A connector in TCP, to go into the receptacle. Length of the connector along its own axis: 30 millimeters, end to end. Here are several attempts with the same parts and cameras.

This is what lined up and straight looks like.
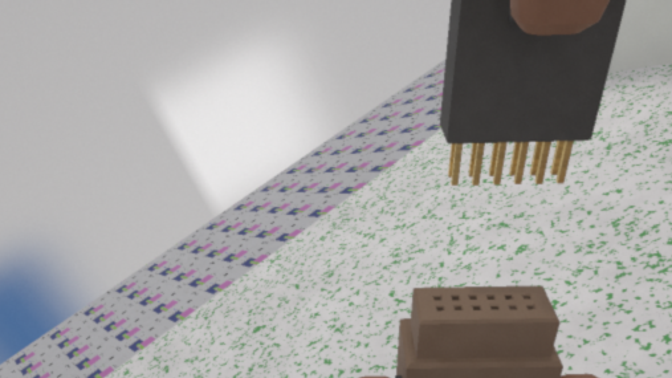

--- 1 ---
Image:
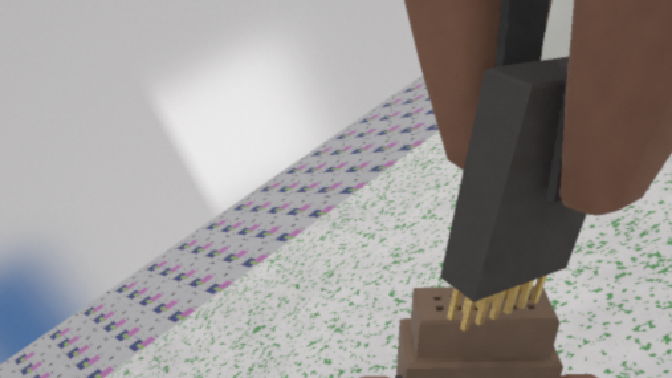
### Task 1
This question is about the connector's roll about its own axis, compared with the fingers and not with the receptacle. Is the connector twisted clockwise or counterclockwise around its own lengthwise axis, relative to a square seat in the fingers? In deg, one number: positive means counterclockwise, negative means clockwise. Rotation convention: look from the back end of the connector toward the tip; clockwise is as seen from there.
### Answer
-4.8
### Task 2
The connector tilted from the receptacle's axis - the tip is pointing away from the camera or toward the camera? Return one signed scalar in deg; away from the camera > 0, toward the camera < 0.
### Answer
0.0
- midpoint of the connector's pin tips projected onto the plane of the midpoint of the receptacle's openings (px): x=490, y=325

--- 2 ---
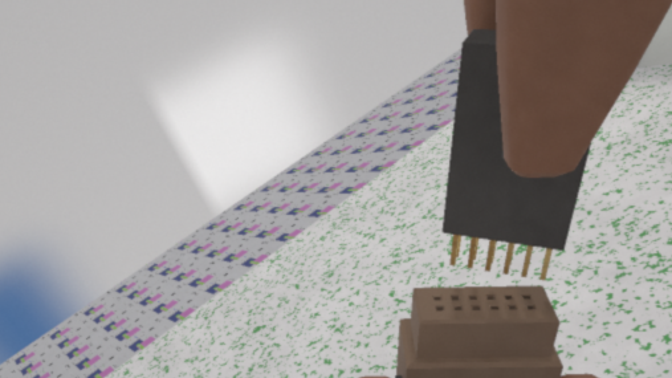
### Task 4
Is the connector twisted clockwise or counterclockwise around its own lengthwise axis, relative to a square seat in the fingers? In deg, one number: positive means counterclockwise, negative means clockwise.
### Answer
-20.0
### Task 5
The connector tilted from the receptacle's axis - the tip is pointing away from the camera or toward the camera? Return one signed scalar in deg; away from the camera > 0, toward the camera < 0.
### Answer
0.0
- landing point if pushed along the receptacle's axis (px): x=495, y=283

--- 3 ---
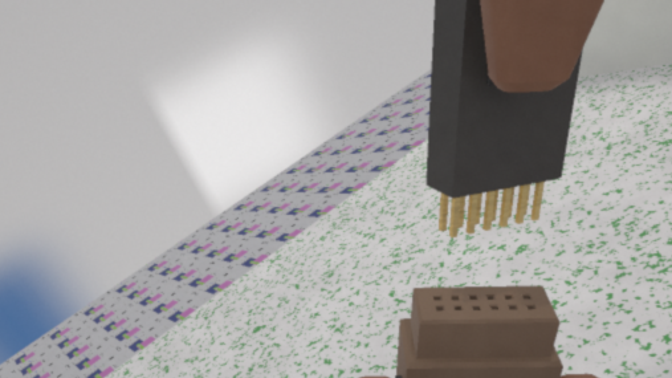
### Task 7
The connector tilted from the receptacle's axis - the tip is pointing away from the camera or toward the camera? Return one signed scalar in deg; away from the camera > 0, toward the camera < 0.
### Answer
-6.8
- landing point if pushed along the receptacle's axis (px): x=477, y=296

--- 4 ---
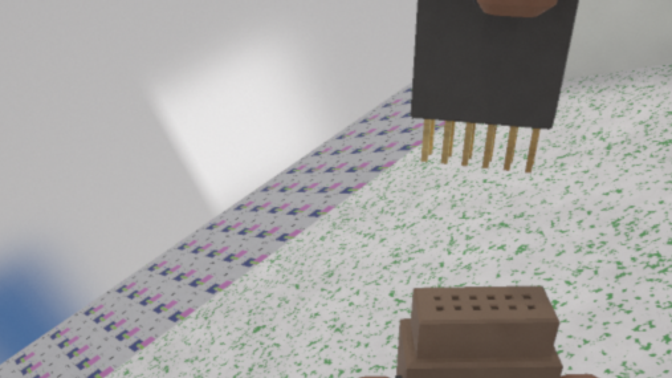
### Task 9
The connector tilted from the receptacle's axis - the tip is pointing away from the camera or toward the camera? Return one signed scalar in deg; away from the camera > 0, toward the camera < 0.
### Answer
-1.6
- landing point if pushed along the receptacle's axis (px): x=459, y=293

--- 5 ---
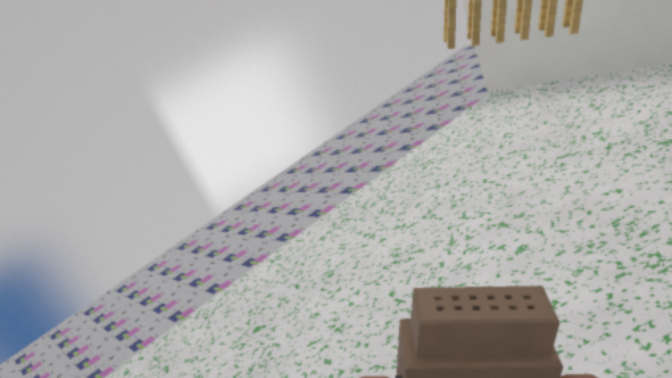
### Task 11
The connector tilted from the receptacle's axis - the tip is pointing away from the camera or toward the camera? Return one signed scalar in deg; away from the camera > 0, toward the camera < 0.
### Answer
3.9
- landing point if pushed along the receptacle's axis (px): x=469, y=301
